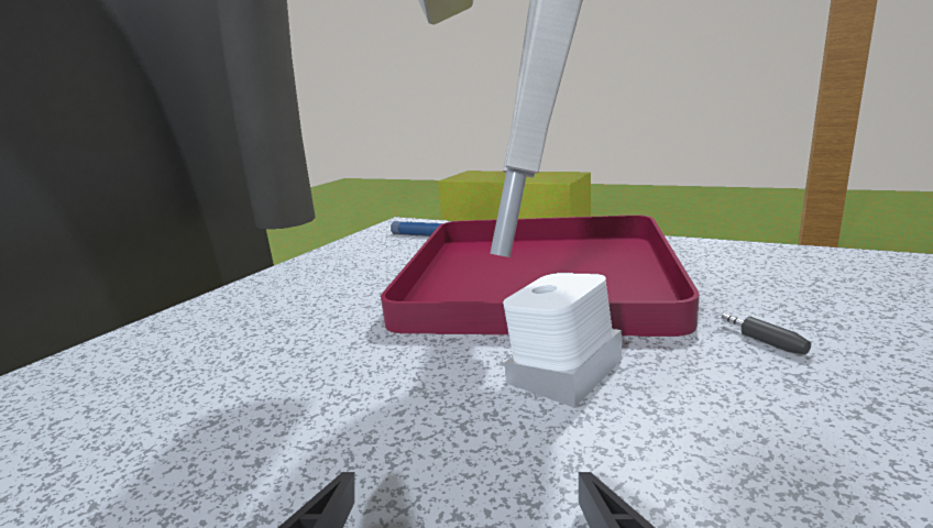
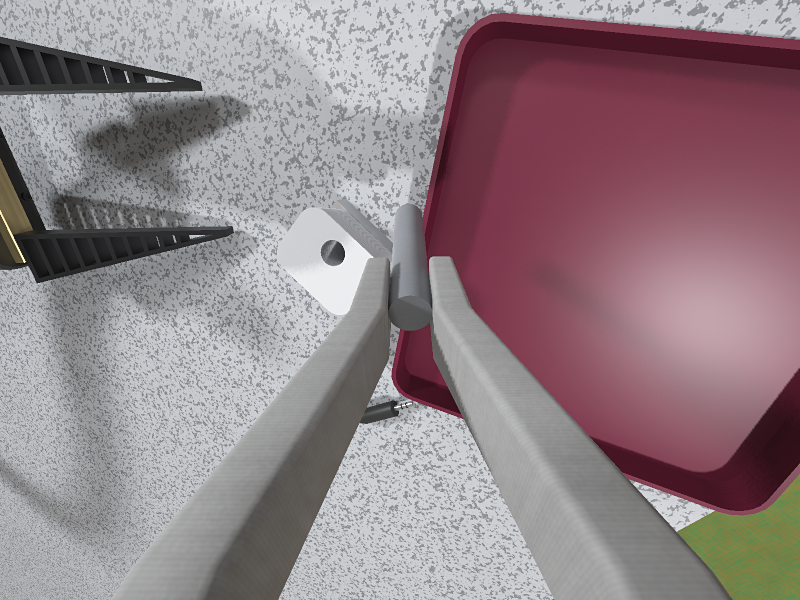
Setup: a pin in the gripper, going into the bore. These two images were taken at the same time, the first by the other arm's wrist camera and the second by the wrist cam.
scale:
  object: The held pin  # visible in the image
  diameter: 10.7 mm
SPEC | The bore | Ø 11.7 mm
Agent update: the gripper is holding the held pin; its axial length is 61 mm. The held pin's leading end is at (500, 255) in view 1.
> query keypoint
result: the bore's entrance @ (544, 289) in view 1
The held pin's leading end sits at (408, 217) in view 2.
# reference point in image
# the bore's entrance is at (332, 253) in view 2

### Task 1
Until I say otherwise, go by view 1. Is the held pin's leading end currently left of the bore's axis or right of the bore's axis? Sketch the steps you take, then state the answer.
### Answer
Leading end at (500, 255), bore at (544, 289)
Gap along the axis ≈ 10.8 mm
Pushed straight in, it lands at (503, 275)
Its miss has a component of 37.5 px left
Scale that way ≈ 2.04 px/mm
Offset = 37.5 / 2.04 = 18.4 mm
Answer: left
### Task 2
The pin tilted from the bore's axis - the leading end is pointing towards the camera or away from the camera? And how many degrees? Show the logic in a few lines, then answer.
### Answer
If it were straight, the pin would be seen about 77° from end-on
It's seen about 90° from end-on
Its rear end leans 90 - 77 = 13° away from the camera, so its leading end points towards the camera
Answer: towards, 13°
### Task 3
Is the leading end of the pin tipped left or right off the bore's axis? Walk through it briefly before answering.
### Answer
Leading end at (500, 255)
30 mm back along its center line: (511, 199)
If it were straight, that would be at (490, 199)
The difference has a component of 20.9 px right
At about 1.95 px/mm, that's 20.9 / 1.95 = 10.7 mm
Its rear end leans asin(10.7 / 30) = 21° that way, so its leading end points left
Answer: left
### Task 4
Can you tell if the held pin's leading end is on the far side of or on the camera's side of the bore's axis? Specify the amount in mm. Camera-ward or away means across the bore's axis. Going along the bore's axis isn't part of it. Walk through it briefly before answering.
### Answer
View 1: leading end at (500, 255), bore at (544, 289)
View 2: leading end at (408, 217), bore at (332, 253)
Let g be the gap along the axis, d the offset away from view 1's camera, and s the offset to the right in view 1
s ≈ -18.4 mm
In view 1 it looks 20.9 mm out along the axis: 0.95 g + 0.31 d + 0.01 s = 20.9
In view 2 it looks -31.3 mm out along the axis: 0.41 g - 0.87 d + 0.28 s = -31.3
Solving: g = 10.7 mm, d = 35.1 mm
Answer: far side, 35.1 mm
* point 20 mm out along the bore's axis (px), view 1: (537, 247)
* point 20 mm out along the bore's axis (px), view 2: (312, 258)
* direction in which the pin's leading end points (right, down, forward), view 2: [0.02, -0.59, 0.81]
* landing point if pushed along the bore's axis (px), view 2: (413, 217)
